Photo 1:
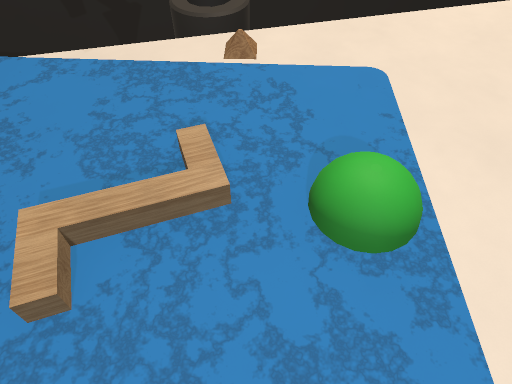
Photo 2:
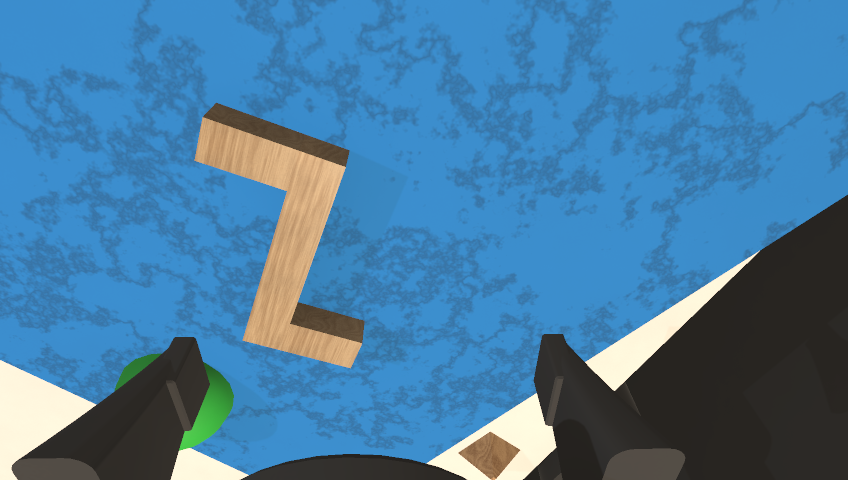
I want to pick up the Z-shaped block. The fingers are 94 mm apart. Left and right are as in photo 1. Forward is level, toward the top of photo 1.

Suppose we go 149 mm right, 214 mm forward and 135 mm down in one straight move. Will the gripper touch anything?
Yes
